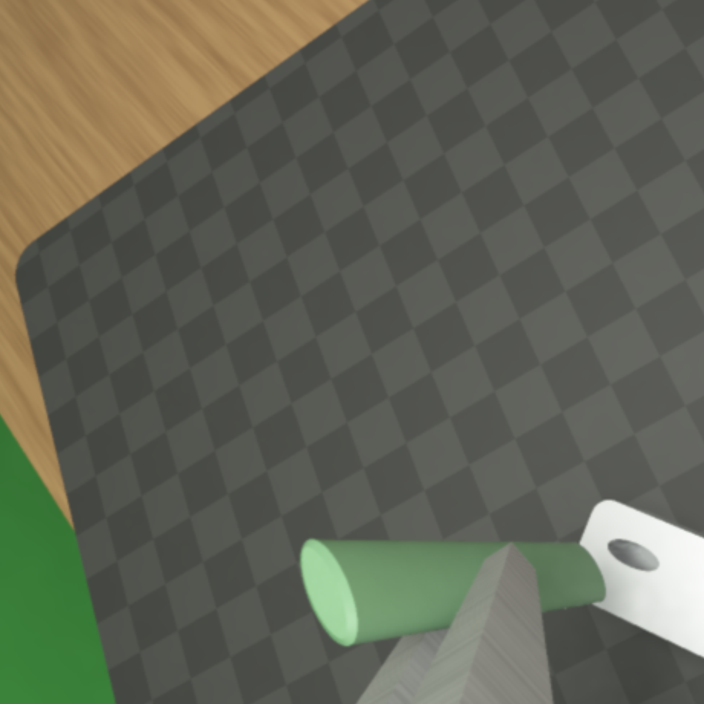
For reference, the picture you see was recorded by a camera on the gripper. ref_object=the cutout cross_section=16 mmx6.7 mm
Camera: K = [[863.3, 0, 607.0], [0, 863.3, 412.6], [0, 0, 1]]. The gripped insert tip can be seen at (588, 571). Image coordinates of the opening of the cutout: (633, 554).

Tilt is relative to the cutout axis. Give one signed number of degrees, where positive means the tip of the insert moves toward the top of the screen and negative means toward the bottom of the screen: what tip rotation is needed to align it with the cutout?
-2.5

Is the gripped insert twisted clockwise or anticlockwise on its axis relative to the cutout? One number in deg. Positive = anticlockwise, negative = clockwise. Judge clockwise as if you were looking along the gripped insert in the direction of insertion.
-37.1

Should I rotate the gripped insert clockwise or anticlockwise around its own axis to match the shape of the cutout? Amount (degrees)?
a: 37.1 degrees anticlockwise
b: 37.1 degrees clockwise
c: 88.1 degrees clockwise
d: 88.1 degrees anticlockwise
a

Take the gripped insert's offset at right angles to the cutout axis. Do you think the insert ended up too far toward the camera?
No

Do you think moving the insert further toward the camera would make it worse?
No

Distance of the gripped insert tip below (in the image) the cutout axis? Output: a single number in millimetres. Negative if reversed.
5

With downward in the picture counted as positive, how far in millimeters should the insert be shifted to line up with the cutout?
-5 mm
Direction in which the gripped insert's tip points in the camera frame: [0.34, 0.14, 0.93]
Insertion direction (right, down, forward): [0.32, 0.19, 0.93]
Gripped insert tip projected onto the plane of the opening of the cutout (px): (626, 573)
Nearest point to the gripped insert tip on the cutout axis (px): (595, 550)
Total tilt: 2.6 degrees
